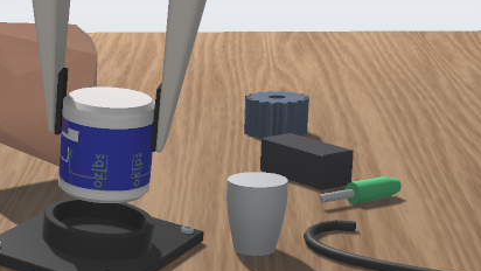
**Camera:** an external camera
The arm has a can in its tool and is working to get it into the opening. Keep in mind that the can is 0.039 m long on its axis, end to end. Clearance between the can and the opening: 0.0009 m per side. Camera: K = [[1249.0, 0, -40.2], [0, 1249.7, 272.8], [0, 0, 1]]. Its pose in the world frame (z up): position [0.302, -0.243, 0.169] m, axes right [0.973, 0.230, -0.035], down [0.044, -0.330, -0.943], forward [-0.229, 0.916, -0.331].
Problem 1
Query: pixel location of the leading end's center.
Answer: (103, 190)
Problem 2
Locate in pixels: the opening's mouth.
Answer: (99, 216)
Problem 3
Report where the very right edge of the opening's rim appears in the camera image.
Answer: (146, 221)
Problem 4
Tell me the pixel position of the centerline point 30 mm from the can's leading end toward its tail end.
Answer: (108, 118)
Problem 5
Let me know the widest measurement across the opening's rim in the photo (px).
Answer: 94 px
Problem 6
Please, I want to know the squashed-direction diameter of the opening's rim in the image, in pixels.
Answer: 32 px
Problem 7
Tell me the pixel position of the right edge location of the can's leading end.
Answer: (143, 192)
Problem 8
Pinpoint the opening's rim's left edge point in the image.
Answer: (52, 210)
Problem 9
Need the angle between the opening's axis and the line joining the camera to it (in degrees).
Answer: 70°
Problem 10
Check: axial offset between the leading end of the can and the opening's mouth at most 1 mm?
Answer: no
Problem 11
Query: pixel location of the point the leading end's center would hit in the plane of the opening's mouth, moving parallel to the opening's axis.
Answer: (100, 215)
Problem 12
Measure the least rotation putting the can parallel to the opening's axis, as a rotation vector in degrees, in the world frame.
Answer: [0, 3, 0]
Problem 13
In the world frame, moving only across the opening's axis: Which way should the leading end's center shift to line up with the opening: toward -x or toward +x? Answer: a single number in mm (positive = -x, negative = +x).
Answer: 0
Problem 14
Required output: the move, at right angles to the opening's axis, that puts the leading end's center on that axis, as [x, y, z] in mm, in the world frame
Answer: [-0.2, -1.4, 0.0]
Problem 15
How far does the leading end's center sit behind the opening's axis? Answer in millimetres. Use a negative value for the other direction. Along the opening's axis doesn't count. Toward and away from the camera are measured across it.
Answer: 1
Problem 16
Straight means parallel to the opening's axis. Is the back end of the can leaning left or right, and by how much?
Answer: Left, 3°
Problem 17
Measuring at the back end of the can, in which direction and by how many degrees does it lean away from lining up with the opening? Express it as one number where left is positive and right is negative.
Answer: +3°
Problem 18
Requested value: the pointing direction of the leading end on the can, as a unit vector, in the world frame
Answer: [-0.07, 0.04, -1.00]
